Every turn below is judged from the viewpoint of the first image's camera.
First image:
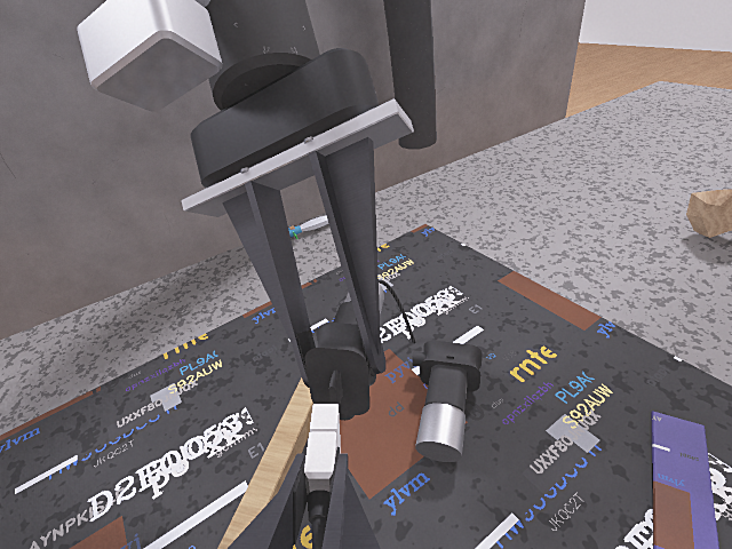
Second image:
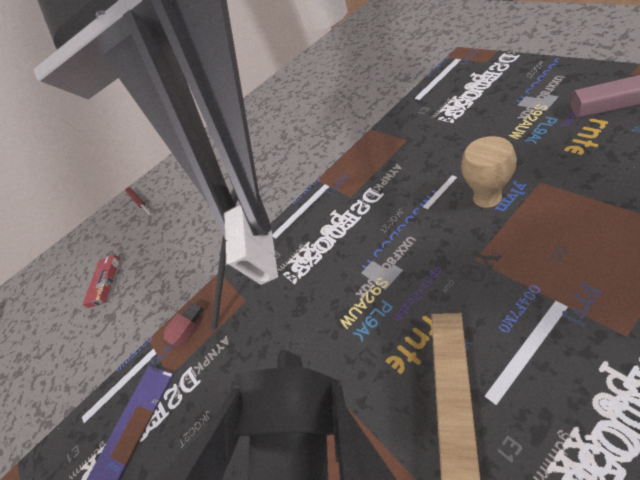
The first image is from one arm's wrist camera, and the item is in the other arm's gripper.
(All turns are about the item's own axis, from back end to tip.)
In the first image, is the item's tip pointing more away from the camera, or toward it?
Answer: toward

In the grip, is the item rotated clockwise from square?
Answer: yes
